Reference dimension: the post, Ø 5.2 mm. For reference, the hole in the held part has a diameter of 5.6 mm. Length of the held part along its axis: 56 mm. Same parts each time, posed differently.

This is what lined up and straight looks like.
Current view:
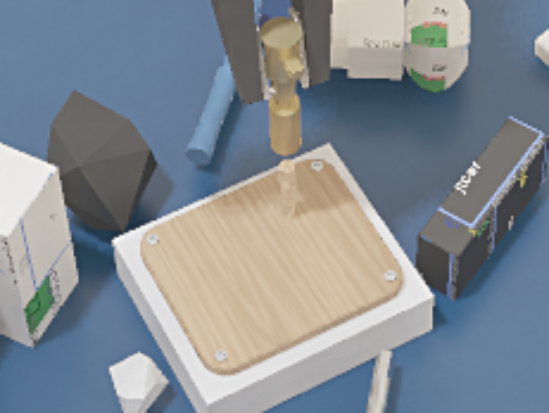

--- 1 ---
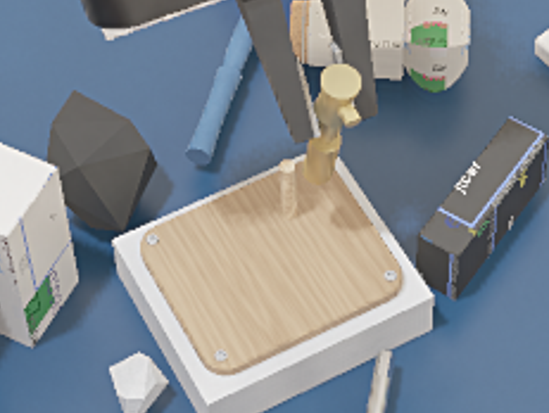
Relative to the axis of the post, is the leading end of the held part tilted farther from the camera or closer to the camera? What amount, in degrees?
farther, 7 degrees
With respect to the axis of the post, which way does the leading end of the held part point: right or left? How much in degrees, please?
left, 8 degrees
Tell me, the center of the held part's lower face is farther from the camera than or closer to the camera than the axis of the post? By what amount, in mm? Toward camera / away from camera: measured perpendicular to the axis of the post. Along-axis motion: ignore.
closer, 6.1 mm
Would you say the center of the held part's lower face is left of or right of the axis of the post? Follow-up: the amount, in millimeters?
right, 9.8 mm
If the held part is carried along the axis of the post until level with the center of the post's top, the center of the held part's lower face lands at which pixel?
x=317, y=180
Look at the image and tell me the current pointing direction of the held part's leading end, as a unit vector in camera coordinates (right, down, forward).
[-0.13, 0.55, 0.83]

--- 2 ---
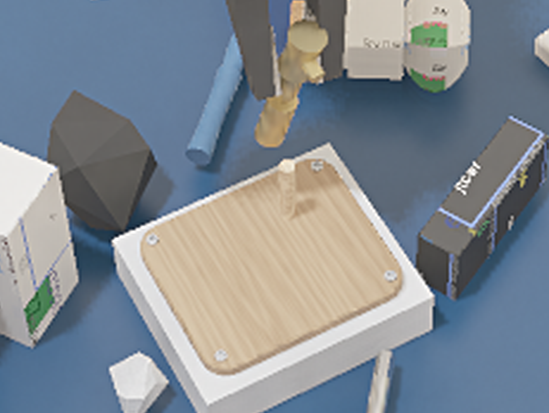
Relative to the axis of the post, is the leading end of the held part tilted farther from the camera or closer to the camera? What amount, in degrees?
farther, 3 degrees
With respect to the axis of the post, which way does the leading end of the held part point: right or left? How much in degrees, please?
left, 14 degrees
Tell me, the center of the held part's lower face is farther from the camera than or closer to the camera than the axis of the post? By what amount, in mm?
farther, 8.9 mm
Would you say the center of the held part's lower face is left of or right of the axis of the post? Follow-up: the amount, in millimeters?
left, 5.4 mm
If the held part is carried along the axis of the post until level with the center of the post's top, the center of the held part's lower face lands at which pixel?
x=269, y=145
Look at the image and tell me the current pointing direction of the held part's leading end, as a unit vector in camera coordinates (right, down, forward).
[-0.24, 0.59, 0.77]

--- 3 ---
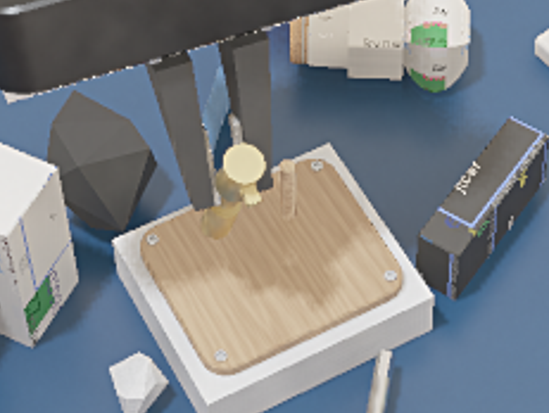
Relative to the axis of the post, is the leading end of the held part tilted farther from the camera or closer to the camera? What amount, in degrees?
farther, 16 degrees
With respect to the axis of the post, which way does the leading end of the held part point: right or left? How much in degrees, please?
left, 11 degrees
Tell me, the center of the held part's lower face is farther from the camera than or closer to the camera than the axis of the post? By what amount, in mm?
closer, 22.5 mm
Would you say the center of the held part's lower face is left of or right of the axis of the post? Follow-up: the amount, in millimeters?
left, 24.3 mm
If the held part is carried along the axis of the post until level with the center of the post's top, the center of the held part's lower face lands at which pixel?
x=216, y=228
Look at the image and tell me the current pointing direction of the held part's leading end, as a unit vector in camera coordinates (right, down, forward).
[-0.20, 0.41, 0.89]

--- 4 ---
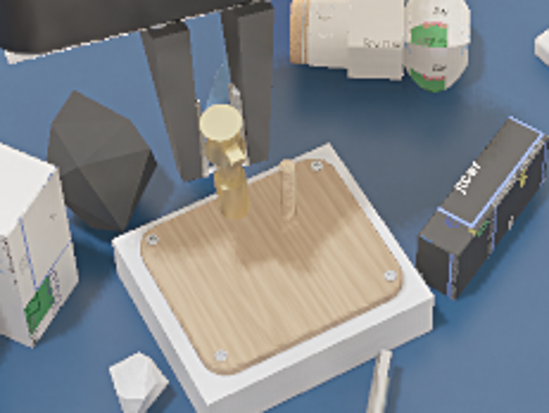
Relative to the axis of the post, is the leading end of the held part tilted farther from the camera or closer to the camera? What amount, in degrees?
farther, 8 degrees
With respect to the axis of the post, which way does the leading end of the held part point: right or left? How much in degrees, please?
right, 2 degrees
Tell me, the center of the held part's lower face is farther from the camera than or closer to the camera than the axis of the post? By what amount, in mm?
closer, 16.1 mm
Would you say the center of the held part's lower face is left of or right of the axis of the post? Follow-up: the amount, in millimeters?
left, 17.7 mm
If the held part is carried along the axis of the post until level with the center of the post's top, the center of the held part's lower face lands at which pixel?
x=235, y=210
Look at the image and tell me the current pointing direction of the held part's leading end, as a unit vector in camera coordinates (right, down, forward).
[0.04, 0.53, 0.85]

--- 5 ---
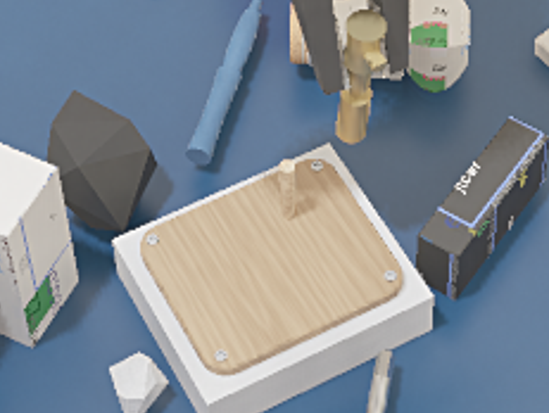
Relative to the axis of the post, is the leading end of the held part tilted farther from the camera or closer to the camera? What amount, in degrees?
farther, 2 degrees
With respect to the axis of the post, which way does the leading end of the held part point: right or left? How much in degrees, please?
left, 5 degrees
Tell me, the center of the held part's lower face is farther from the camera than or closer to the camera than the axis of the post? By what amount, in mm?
farther, 6.0 mm
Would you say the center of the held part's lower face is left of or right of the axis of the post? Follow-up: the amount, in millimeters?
right, 21.1 mm
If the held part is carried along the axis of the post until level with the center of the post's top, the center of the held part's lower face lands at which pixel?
x=351, y=149
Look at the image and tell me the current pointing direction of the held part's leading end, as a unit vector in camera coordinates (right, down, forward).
[-0.08, 0.62, 0.78]

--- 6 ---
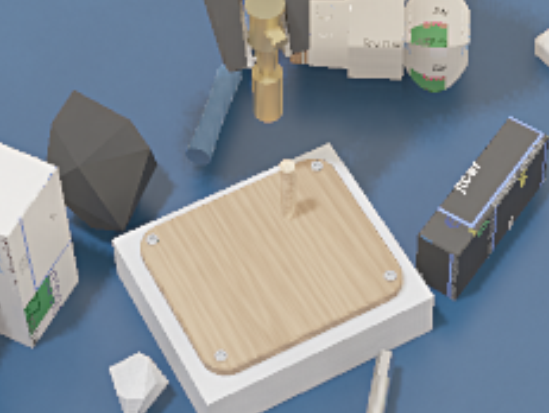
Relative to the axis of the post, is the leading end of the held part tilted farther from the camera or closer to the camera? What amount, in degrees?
farther, 1 degree
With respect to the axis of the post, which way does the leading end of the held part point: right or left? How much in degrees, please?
left, 1 degree
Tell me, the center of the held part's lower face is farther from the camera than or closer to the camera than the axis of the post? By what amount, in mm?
farther, 19.3 mm
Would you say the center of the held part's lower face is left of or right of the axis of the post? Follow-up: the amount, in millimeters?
left, 5.2 mm
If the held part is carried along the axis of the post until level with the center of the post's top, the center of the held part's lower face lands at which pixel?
x=268, y=120
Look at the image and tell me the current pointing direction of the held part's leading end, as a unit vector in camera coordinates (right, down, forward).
[0.00, 0.63, 0.78]

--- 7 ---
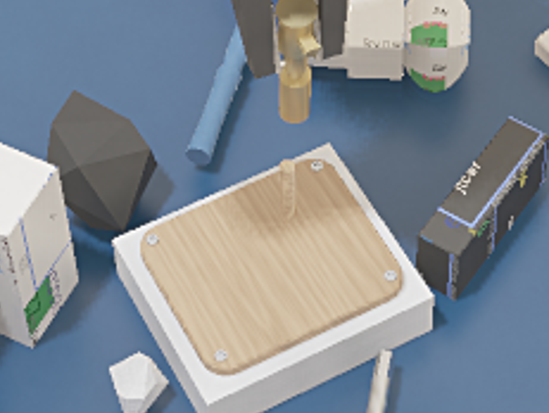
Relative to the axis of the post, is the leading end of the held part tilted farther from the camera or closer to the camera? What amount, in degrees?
farther, 6 degrees
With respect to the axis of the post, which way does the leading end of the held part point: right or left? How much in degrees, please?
left, 2 degrees
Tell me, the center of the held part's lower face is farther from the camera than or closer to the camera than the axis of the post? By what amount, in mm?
closer, 2.1 mm
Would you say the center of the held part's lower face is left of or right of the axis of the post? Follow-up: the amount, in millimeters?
right, 3.1 mm
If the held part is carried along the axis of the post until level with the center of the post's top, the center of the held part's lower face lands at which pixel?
x=296, y=170
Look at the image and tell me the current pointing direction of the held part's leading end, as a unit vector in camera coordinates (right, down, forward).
[-0.03, 0.56, 0.83]
